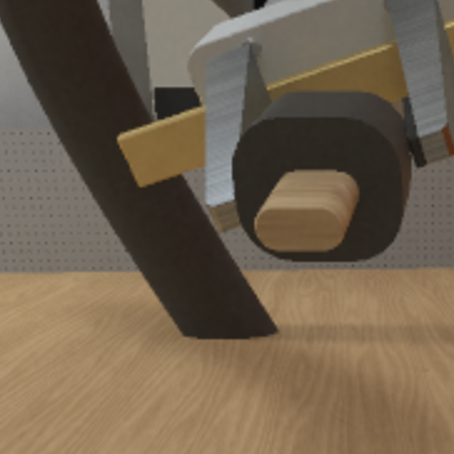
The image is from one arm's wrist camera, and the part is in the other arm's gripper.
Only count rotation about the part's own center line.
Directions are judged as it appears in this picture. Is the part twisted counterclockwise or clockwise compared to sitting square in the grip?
clockwise
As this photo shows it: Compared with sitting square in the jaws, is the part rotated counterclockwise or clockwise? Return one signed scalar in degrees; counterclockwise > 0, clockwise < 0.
-17
